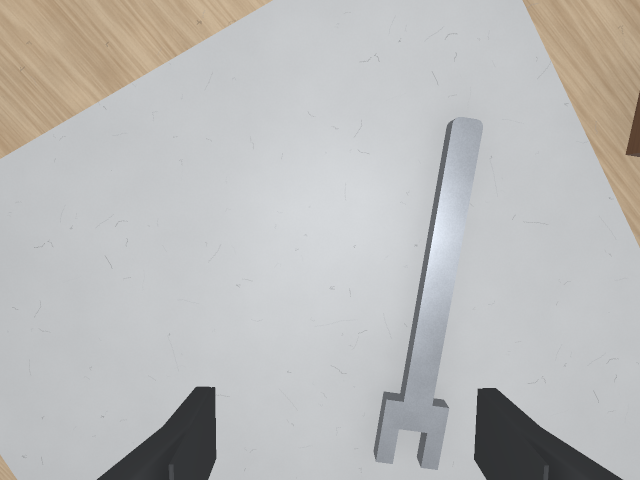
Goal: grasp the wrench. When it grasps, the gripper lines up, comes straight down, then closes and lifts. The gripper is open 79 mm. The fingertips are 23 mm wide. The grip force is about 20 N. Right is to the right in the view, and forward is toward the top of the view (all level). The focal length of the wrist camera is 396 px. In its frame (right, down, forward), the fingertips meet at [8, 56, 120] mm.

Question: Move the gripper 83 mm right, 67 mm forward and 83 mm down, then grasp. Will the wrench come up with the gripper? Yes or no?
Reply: Yes
